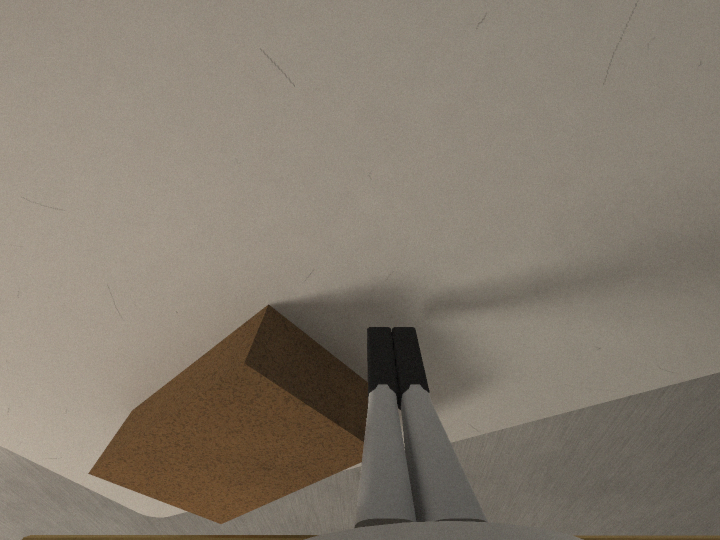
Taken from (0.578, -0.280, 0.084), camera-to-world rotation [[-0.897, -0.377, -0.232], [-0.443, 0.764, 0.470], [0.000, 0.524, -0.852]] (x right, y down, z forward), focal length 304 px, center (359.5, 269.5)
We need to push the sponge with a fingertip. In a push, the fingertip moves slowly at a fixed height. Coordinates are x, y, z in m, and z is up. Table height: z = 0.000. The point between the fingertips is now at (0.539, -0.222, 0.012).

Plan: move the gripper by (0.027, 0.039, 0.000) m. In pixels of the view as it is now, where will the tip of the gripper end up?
(271, 383)

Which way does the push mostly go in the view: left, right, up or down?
left

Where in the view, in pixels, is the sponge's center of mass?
(241, 429)

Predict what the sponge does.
It slides, and turns counterclockwise by about 10° (seen from above).

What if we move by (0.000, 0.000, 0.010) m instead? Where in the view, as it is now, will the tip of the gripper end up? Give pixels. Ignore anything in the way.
(393, 359)

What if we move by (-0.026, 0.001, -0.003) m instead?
(452, 354)

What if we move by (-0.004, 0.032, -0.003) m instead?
(359, 389)
